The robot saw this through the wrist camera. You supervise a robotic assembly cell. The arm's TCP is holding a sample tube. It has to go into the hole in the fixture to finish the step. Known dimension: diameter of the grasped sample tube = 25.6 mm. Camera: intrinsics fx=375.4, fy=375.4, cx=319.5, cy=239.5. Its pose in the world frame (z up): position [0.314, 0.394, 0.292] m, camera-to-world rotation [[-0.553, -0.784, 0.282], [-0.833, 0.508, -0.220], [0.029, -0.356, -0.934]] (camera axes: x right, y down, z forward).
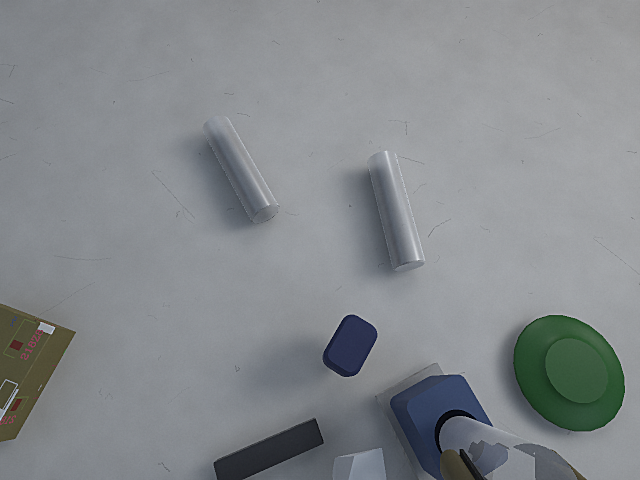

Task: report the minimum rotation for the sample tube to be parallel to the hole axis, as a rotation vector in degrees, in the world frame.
[8, -5, 0]
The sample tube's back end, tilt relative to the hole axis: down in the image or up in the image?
down
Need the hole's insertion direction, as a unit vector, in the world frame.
[0.00, 0.00, -1.00]
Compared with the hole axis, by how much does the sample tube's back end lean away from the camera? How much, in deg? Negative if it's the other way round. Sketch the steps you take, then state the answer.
Tip at (462, 441)
50 mm back along its center line: (489, 459)
If it were straight, that would be at (508, 458)
The difference has a component of 17.8 px toward the camera
At about 2.47 px/mm, that's 17.8 / 2.47 = 7.2 mm
Its back end leans asin(7.2 / 50) = 8° that way, so its tip points away from the camera
Answer: -8
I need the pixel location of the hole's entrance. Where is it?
(459, 437)
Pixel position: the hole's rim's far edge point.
(484, 446)
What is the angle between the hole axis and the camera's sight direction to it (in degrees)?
21
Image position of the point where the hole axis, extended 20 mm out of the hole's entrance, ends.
(474, 442)
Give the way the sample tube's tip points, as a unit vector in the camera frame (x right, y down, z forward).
[0.13, 0.35, 0.93]
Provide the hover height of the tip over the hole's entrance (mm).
4.1
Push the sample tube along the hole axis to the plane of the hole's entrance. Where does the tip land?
(460, 440)
